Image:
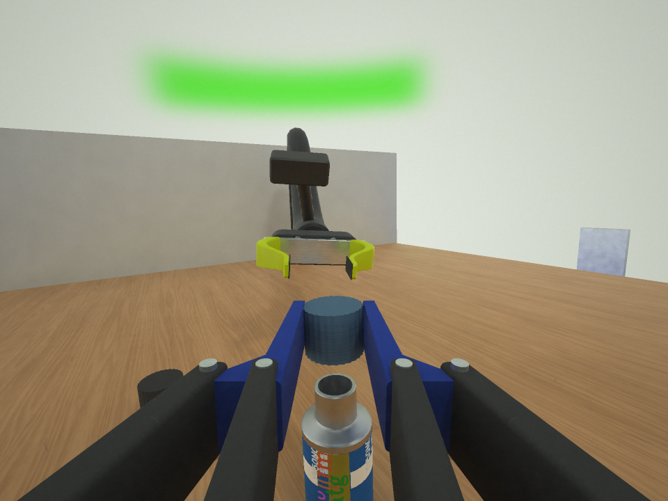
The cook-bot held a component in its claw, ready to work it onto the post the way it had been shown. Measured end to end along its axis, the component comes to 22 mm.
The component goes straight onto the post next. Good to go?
Yes. It's lined up and straight, so guide it straight on.
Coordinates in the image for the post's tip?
(335, 384)
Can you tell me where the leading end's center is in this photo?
(334, 349)
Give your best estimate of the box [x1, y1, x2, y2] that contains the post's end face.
[315, 373, 355, 397]
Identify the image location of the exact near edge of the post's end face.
(335, 397)
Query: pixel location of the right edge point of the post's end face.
(355, 383)
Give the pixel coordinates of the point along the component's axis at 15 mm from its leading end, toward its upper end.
(333, 319)
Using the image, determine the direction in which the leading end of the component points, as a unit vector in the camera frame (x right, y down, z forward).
[0.04, 0.99, 0.16]
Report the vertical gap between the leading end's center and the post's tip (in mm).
18
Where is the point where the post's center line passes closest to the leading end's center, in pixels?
(333, 349)
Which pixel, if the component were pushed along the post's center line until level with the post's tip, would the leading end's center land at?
(335, 384)
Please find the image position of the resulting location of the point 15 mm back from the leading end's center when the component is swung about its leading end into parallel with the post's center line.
(333, 319)
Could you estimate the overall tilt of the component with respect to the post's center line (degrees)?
0
